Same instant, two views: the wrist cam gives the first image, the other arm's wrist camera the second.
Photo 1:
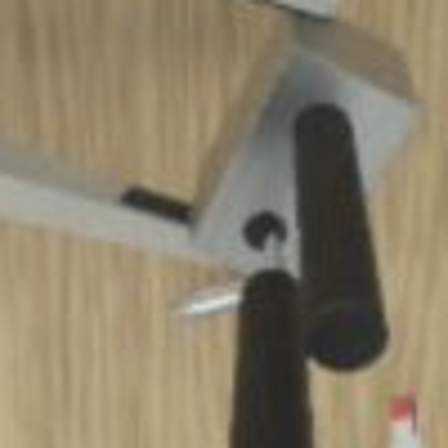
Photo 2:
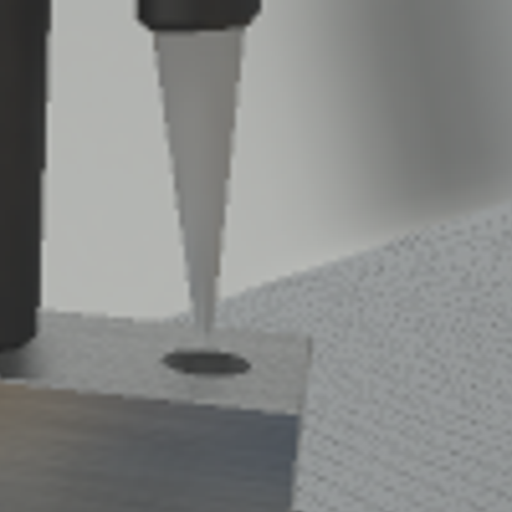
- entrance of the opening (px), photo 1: (265, 232)
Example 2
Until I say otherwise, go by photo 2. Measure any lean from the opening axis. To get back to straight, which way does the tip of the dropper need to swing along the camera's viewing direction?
Toward the camera
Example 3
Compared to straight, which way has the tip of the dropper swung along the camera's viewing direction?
Away from the camera
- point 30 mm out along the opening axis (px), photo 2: (231, 60)
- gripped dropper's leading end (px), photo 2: (204, 333)
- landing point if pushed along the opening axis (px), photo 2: (202, 358)
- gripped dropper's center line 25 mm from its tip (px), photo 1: (272, 285)
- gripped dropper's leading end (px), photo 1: (272, 238)
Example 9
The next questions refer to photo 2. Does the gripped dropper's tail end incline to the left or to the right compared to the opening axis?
left
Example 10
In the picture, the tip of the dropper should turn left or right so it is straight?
left
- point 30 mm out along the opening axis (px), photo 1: (265, 305)
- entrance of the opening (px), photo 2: (206, 362)
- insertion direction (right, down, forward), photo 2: [-0.04, 0.93, 0.36]
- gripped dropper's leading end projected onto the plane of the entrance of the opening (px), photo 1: (272, 232)
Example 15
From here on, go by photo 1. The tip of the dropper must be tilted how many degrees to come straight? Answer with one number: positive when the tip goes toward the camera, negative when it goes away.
+6°
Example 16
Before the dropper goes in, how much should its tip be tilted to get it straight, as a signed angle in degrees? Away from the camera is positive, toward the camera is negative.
-6°
